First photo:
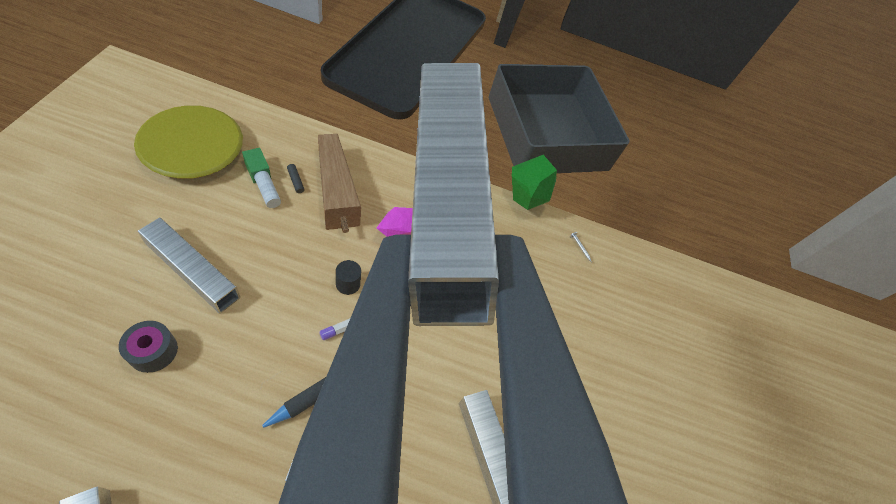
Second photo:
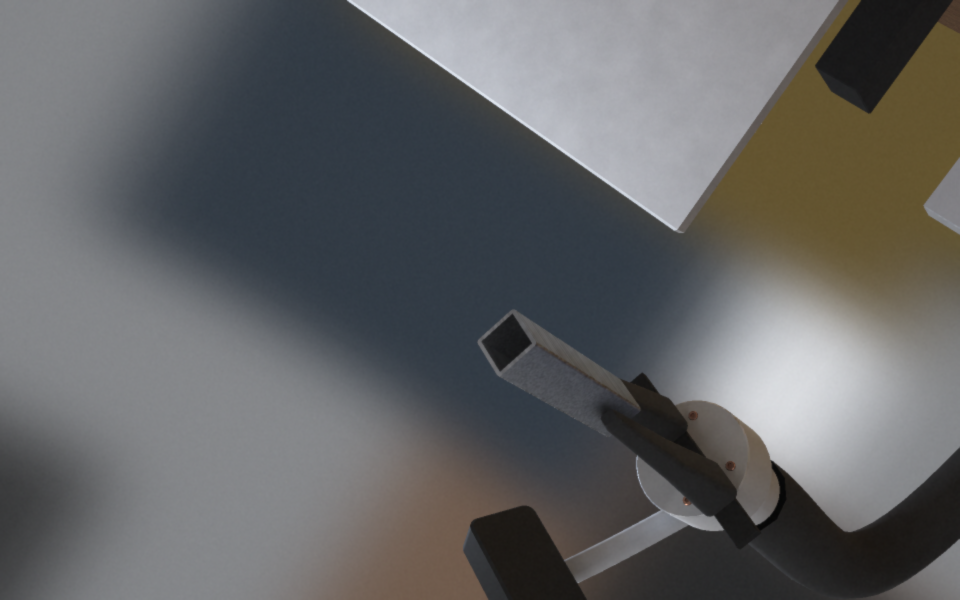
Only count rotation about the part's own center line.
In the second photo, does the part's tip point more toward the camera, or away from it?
Toward
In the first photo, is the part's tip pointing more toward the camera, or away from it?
Away
